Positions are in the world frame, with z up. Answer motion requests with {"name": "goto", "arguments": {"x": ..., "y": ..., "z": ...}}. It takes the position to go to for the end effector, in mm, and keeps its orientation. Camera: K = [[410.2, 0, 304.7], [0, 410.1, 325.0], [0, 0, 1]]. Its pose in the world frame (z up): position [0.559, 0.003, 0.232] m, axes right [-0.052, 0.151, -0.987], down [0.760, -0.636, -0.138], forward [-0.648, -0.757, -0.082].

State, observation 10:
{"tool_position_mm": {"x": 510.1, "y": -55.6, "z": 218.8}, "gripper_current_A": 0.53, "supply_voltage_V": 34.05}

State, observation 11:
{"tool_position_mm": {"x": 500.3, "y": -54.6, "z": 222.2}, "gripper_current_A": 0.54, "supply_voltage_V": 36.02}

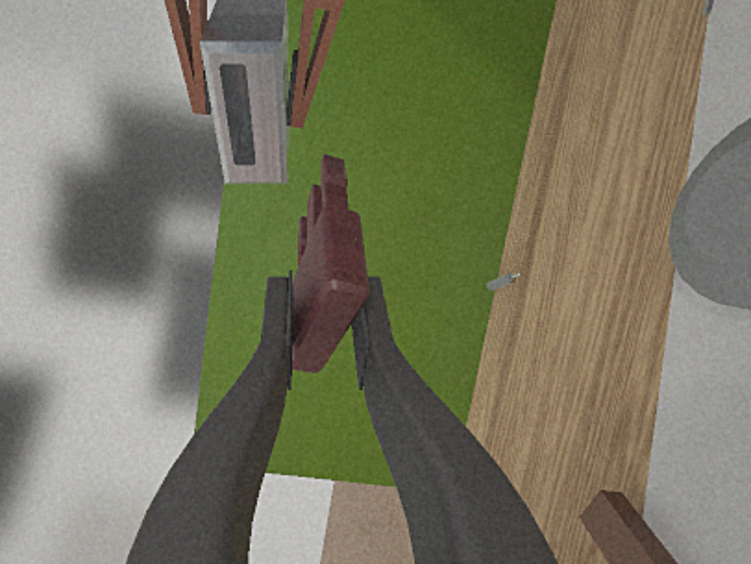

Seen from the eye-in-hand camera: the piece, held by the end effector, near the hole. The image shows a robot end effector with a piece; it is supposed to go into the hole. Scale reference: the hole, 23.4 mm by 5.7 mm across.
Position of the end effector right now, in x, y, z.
{"x": 500.3, "y": -54.6, "z": 222.2}
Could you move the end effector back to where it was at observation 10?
{"name": "goto", "arguments": {"x": 510.1, "y": -55.6, "z": 218.8}}
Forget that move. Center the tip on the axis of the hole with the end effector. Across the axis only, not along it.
{"name": "goto", "arguments": {"x": 502.2, "y": -42.0, "z": 243.5}}
